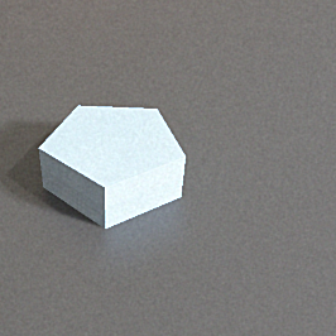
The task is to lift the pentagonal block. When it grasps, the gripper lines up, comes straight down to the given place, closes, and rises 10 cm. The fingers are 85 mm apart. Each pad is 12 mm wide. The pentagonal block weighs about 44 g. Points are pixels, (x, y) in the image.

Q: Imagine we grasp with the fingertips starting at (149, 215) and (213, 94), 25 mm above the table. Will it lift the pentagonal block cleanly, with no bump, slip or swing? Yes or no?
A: No
